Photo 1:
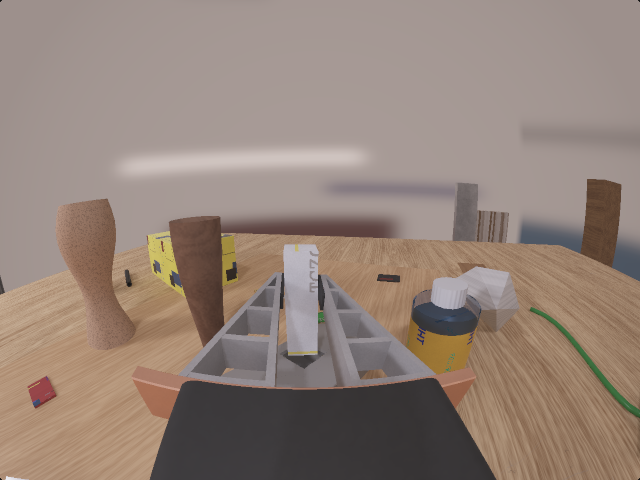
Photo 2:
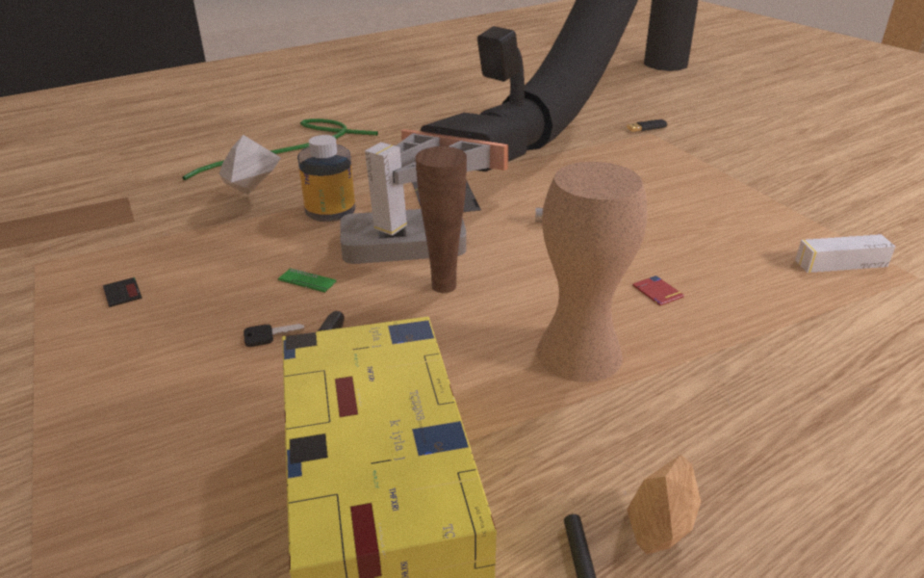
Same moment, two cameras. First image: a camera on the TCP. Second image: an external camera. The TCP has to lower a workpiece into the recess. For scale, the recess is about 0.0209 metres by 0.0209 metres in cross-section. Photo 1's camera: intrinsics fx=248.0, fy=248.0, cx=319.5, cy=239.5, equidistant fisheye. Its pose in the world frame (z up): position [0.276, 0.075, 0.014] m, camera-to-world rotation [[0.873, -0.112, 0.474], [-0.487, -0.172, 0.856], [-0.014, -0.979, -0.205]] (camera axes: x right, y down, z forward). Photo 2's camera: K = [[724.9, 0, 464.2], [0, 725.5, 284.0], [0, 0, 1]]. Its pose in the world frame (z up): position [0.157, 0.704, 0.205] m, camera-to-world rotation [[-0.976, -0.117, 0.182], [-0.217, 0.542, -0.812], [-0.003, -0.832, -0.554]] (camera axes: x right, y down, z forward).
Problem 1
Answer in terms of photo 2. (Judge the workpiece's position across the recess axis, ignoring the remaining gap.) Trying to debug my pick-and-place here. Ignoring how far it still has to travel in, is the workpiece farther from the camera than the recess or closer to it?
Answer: Closer
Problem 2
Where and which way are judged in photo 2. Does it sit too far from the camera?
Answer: No.
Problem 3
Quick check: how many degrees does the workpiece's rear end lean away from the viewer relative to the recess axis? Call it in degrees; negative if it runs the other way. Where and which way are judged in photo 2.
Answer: 0
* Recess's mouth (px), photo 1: (303, 353)
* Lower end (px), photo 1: (302, 347)
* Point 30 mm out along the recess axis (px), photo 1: (301, 316)
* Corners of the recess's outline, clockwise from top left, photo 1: (281, 353), (303, 341), (324, 352), (303, 367)
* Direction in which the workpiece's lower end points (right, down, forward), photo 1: [-0.01, 0.98, 0.18]
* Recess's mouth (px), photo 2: (391, 230)
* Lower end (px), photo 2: (390, 227)
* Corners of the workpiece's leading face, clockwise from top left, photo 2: (374, 229), (389, 219), (406, 225), (392, 235)
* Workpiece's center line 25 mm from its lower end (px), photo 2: (387, 200)
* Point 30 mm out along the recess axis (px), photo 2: (389, 198)
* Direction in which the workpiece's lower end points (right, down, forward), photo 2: [0.04, 0.83, 0.56]
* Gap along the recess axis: 4.3 mm
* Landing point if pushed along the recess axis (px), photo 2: (390, 231)
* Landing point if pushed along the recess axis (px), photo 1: (302, 351)
